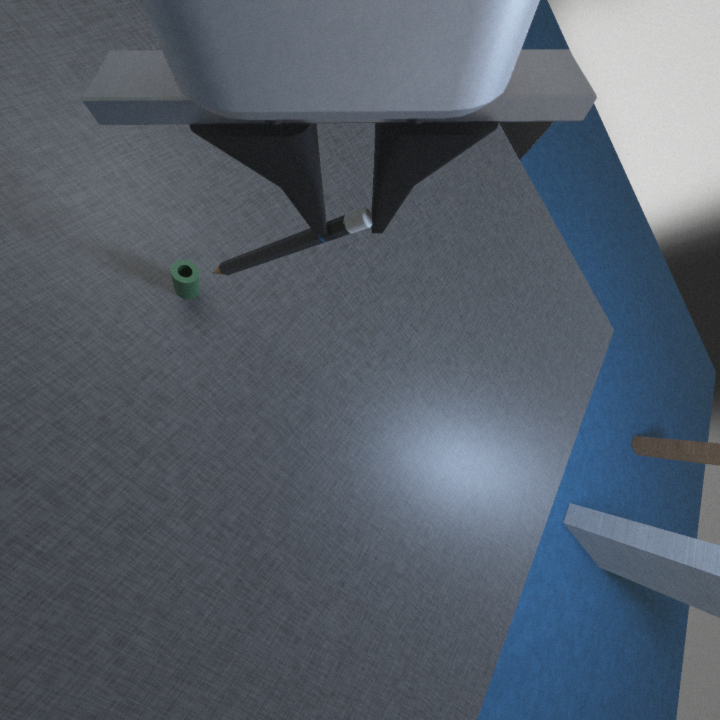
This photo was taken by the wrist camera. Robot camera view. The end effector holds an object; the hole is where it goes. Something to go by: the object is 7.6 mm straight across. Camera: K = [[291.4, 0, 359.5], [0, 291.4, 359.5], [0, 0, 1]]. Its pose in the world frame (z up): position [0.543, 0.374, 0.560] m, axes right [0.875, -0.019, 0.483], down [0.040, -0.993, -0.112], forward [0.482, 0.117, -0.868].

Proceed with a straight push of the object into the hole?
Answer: No. Swing the object's upper end 29° left and 3° away from the camera, pivoting on its bottom. Shift the object 14.9 mm left and 7.8 mm away from the camera. Then guide it straight in.
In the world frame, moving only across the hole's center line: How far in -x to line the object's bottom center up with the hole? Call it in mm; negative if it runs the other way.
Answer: +15.1
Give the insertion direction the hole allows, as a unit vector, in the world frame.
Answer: [0.00, 0.00, -1.00]
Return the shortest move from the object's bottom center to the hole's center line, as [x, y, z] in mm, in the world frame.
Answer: [-15.1, 7.3, 0.0]
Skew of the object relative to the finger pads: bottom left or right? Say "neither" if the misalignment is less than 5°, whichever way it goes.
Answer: Left
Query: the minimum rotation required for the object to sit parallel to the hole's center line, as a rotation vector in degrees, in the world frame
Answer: [-1, -29, 0]
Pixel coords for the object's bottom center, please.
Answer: x=212, y=273
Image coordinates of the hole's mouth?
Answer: x=185, y=271
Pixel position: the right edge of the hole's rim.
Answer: x=192, y=272
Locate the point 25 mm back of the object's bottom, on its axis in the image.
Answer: x=239, y=263
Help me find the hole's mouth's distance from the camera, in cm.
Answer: 22.3 cm
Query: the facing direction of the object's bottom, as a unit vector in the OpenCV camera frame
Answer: [-0.85, 0.06, 0.52]
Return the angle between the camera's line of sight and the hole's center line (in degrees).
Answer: 21
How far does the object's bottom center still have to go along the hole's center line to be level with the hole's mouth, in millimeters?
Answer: 23.0 mm
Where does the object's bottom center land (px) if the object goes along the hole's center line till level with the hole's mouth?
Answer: x=211, y=286
